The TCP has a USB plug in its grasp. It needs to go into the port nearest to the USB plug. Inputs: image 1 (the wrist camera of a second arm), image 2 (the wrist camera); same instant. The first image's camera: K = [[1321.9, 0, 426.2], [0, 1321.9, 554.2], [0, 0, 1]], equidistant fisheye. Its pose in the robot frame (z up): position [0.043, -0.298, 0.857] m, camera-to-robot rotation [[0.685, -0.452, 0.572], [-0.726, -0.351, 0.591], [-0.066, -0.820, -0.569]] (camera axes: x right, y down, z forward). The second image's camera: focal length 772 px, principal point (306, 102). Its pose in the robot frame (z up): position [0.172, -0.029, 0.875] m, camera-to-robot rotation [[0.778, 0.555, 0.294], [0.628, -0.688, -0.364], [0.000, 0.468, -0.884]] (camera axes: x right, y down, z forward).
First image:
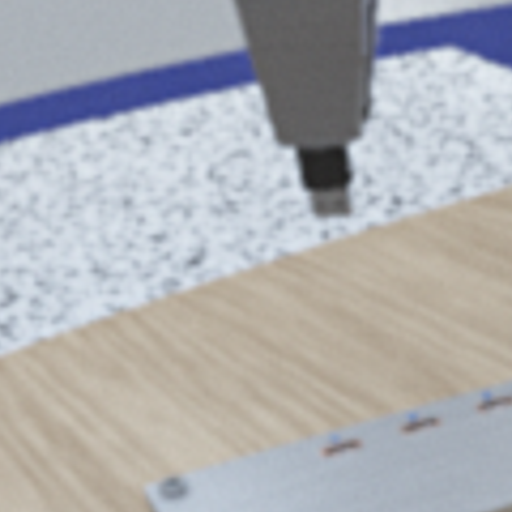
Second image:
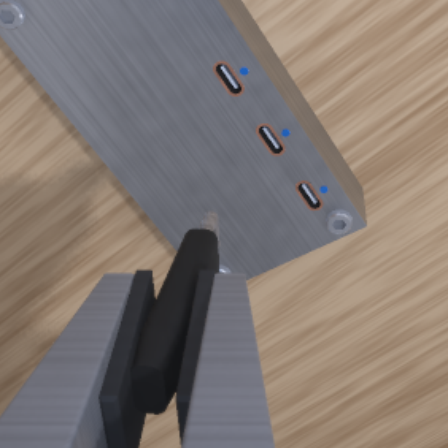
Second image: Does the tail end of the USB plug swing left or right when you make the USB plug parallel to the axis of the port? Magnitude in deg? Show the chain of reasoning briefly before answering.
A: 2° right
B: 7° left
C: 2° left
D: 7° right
Tip at (212, 230)
30 mm back along its center line: (164, 349)
If it were straight, that would be at (189, 359)
The difference has a component of 26.3 px left
At about 7.1 px/mm, that's 26.3 / 7.1 = 3.7 mm
Its tail end leans asin(3.7 / 30) = 7° that way, so its tip points right
Final answer: D
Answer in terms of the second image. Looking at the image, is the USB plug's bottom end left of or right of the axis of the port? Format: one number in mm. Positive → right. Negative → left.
+2.4
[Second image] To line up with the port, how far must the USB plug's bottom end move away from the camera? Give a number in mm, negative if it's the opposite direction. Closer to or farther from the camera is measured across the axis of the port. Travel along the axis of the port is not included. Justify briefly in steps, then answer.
The second image: tip at (212, 230), port at (228, 78)
The first image: tip at (333, 216), port at (342, 448)
Let g be the gap along the axis, d the offset away from the second image's camera, and s the offset to the right in the second image
s ≈ 2.4 mm
In the second image it looks 26.8 mm out along the axis: 0.45 g + 0.89 d - 0.01 s = 26.8
In the first image it looks 47.4 mm out along the axis: 0.87 g - 0.19 d + 0.46 s = 47.4
Solving: g = 53.8 mm, d = 2.9 mm
Final answer: -2.9
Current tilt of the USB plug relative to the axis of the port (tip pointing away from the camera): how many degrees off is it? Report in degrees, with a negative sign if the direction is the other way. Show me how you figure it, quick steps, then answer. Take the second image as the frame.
If it were straight, the USB plug would be seen about 38° from end-on
It's seen about 37° from end-on
Its tail end leans 38 - 37 = 1° toward the camera, so its tip points away from the camera
Final answer: +1
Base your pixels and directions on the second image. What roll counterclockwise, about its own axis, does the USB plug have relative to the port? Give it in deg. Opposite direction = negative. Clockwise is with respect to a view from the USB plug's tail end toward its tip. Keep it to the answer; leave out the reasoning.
-30
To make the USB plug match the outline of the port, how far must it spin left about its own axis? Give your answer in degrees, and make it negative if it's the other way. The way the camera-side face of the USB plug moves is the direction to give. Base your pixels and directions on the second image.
+30
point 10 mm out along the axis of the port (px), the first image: (337, 408)
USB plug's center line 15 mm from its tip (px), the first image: (321, 150)
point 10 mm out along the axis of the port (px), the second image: (224, 98)
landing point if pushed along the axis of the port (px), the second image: (236, 91)
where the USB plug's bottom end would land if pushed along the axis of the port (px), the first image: (357, 443)
